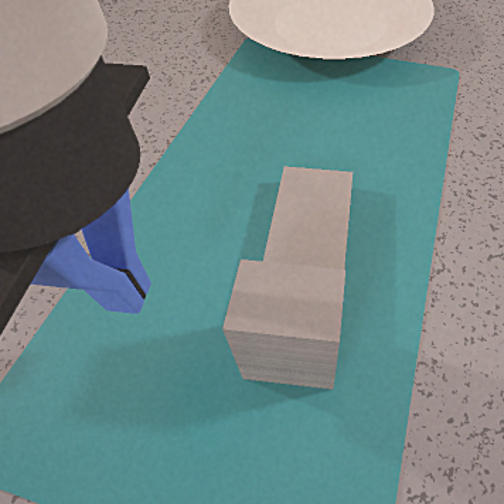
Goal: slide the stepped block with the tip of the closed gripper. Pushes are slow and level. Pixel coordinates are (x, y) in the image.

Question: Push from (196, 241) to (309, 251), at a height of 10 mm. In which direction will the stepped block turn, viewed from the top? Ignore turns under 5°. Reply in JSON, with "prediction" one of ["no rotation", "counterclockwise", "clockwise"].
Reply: {"prediction": "clockwise"}
